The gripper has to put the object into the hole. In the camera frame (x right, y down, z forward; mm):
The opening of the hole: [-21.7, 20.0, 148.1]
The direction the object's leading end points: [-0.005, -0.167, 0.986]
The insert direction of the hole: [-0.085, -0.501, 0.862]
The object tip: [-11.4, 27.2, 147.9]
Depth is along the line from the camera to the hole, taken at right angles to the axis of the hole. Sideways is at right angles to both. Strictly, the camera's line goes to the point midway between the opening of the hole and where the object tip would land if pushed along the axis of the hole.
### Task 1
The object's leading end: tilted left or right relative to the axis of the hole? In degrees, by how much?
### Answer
6° right
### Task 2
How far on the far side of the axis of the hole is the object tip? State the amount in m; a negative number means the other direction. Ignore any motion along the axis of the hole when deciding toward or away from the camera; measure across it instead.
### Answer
0.0055
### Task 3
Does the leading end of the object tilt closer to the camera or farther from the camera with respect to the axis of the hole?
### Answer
farther
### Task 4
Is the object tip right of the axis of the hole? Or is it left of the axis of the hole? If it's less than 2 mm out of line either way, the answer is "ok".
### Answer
right
